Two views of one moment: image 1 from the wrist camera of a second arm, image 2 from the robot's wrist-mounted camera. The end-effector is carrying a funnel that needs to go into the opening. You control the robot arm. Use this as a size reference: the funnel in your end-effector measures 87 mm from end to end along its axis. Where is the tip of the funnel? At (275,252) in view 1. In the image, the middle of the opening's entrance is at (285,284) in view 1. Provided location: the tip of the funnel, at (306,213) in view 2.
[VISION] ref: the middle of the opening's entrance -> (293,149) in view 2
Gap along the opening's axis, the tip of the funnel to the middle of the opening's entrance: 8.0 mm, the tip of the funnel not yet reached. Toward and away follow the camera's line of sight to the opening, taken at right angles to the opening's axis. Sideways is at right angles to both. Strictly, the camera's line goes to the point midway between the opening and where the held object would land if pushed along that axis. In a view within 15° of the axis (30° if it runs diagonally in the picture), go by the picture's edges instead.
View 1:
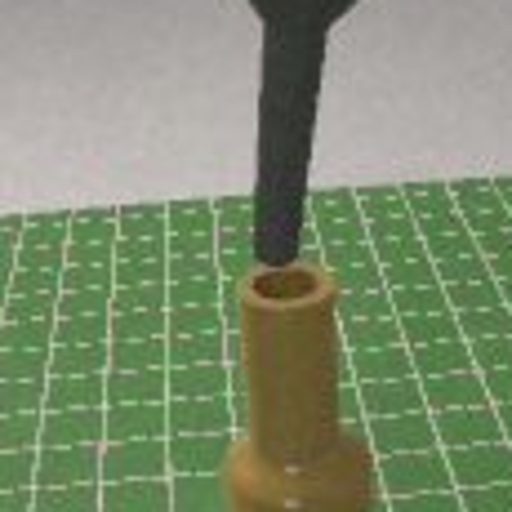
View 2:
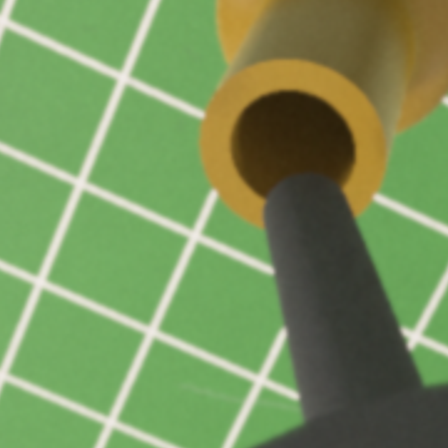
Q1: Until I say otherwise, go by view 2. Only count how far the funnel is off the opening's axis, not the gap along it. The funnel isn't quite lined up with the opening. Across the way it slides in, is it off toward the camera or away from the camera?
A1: away
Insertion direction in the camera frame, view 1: [-0.03, 0.88, 0.47]
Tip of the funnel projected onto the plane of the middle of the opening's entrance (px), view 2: (318,179)
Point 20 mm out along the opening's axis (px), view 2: (258,238)
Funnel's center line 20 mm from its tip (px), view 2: (337,317)
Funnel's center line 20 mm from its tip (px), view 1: (283,156)
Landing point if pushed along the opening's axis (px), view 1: (277,293)
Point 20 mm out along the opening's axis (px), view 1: (280,178)
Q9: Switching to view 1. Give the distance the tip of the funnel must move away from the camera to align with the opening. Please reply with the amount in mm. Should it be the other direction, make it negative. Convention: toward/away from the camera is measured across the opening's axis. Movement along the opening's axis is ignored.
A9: 3.4
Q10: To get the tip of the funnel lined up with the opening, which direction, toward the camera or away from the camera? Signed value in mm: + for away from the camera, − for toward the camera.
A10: 3.4
